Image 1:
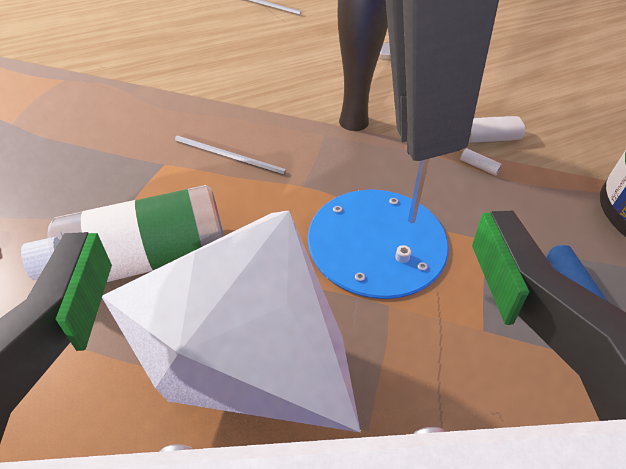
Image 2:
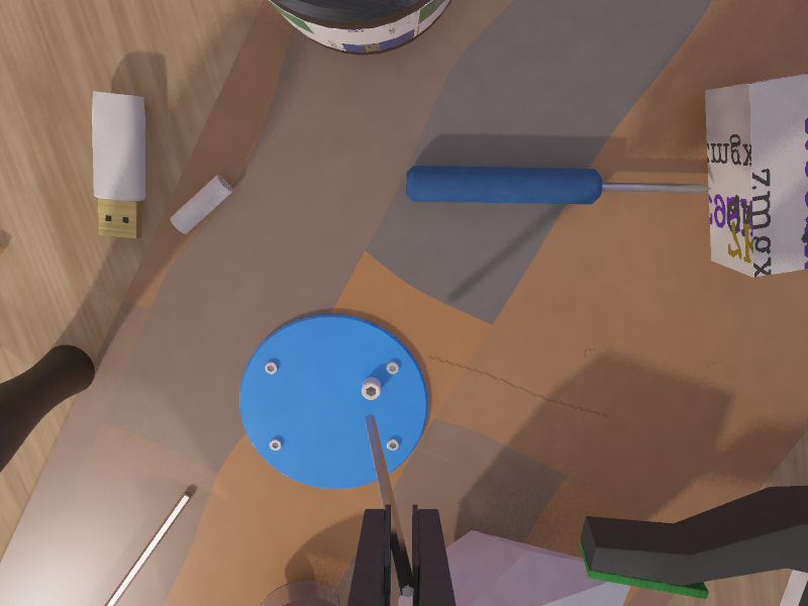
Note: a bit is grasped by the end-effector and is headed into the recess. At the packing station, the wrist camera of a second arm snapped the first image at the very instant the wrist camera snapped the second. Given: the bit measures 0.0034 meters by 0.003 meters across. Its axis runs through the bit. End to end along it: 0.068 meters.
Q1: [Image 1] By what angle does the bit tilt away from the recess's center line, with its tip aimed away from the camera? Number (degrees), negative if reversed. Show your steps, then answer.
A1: If it were straight, the bit would be seen about 44° from end-on
It's seen about 32° from end-on
Its tail end leans 44 - 32 = 12° toward the camera, so its tip points away from the camera
Final answer: 12
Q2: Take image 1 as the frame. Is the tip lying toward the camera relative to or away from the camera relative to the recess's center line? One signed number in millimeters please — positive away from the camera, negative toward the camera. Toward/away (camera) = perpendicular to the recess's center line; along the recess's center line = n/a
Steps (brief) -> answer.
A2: Image 1: tip at (411, 220), recess at (404, 250)
Image 2: tip at (369, 418), recess at (371, 391)
Let g be the gap along the axis, d the offset away from image 1's camera, and s the offset to the right in image 1
s ≈ 0.0 mm
In image 1 it looks 12.7 mm out along the axis: 0.64 g + 0.77 d = 12.7
In image 2 it looks 0.5 mm across the axis (right is positive): -0.93 d + 0.38 s = 0.5
Solving: g = 20.5 mm, d = -0.5 mm
Final answer: -0.5
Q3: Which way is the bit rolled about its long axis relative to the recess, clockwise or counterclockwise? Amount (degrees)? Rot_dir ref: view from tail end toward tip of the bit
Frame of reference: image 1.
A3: 0 degrees
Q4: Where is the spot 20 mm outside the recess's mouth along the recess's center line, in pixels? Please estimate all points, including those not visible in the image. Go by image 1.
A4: (411, 220)
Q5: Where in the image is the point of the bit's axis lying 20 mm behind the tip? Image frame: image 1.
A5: (417, 192)
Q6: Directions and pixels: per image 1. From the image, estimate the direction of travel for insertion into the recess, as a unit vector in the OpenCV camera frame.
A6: [-0.01, 0.65, 0.76]
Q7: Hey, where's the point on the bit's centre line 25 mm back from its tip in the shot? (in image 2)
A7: (380, 467)
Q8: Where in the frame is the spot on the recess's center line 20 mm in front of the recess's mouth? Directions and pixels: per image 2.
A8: (367, 417)
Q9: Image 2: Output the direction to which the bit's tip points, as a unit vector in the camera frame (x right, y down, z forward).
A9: [-0.16, -0.36, 0.92]
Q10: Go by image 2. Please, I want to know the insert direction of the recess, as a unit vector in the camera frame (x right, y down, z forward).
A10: [0.00, -0.26, 0.96]
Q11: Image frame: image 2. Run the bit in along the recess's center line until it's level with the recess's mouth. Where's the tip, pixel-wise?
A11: (372, 392)
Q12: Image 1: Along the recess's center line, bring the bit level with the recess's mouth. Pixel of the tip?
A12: (404, 251)
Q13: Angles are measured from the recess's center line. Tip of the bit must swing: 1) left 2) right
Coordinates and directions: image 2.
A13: 2
